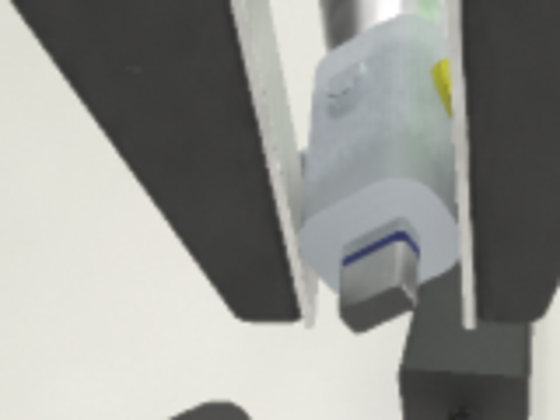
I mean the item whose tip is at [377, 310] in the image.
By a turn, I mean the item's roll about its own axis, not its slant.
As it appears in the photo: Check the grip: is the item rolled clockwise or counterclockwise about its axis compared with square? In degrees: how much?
Counterclockwise, 29°
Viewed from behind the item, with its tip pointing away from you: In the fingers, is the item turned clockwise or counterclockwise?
Clockwise
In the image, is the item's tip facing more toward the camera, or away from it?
Toward
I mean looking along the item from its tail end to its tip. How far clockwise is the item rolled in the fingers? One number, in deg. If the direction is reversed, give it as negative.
+29
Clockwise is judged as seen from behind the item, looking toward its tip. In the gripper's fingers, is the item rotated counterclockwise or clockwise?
Clockwise
